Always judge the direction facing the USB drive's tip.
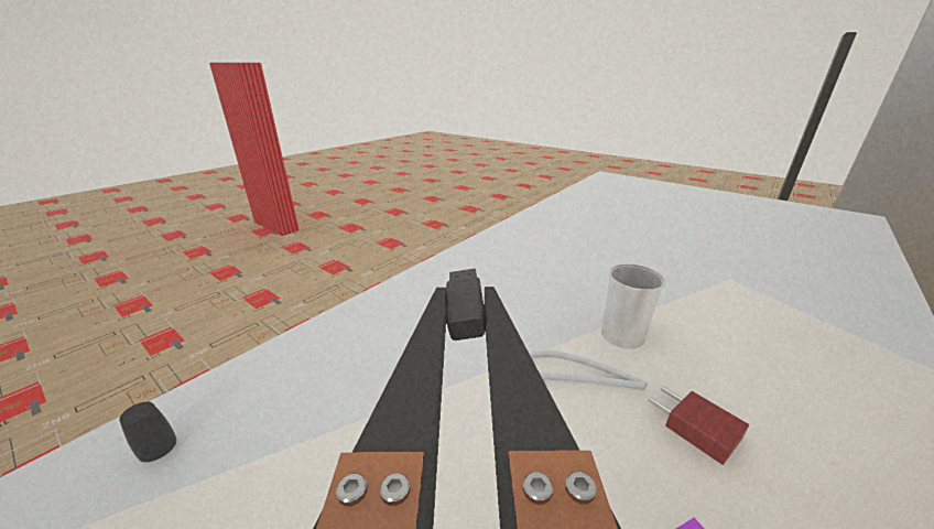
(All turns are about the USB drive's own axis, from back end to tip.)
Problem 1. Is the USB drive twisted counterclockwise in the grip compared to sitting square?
No
